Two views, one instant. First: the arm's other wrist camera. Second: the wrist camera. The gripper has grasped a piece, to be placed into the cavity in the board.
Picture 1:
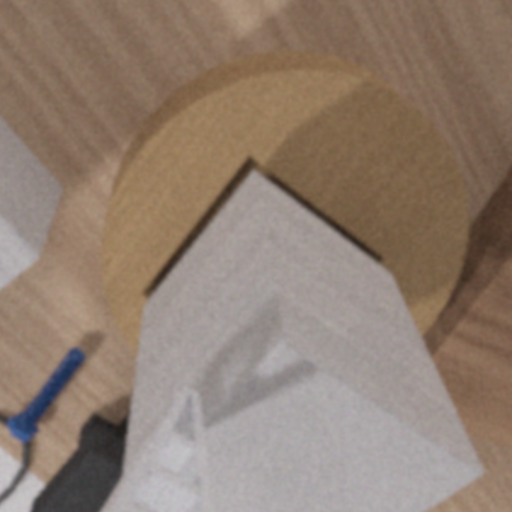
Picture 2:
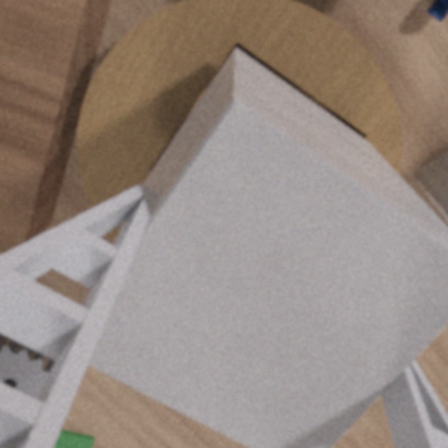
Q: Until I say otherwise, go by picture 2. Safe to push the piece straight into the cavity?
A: Yes. It's lined up and straight, so push it straight in.
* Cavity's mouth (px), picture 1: x=259, y=276
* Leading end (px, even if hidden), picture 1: x=263, y=289
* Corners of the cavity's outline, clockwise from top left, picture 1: x=249, y=155, x=384, y=257, x=267, y=374, x=140, y=294
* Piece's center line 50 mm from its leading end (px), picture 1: x=277, y=381
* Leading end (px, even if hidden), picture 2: x=256, y=161
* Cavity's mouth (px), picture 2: x=257, y=153
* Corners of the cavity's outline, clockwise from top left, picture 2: x=237, y=41, x=367, y=135, x=274, y=249, x=149, y=170
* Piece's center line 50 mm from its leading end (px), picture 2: x=263, y=221
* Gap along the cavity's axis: 9.0 mm
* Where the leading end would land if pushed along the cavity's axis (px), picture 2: x=256, y=153
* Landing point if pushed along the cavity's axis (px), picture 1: x=260, y=276
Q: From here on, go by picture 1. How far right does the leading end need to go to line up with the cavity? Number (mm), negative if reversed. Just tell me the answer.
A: -0.4
